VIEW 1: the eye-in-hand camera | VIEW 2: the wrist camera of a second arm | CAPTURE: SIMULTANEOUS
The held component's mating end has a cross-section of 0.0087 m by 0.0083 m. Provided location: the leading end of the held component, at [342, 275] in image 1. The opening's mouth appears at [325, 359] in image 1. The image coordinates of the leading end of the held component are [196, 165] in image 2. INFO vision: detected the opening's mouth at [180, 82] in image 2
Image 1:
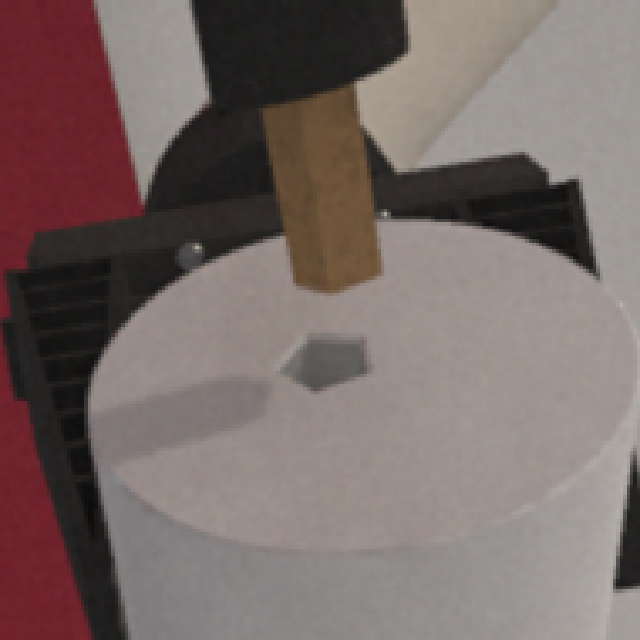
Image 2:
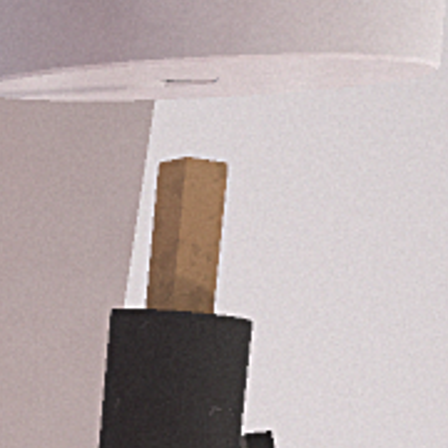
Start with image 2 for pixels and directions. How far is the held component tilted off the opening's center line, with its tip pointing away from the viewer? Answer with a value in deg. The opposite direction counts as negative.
11
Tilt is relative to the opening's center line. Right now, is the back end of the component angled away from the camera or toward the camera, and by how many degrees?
Toward the camera, 11 degrees
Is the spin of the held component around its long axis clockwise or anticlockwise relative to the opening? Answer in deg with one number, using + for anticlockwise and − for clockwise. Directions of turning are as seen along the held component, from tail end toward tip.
0
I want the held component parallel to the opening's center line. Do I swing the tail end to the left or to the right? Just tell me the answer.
right
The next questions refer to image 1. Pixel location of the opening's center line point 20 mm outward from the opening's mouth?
[316, 167]
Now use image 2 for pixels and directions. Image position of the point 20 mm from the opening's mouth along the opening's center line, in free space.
[180, 256]
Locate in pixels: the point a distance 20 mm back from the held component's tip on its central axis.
[180, 331]
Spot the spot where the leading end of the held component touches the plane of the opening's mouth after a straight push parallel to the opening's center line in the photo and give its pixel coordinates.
[196, 82]
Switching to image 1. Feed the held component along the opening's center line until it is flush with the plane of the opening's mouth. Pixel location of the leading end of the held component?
[345, 359]
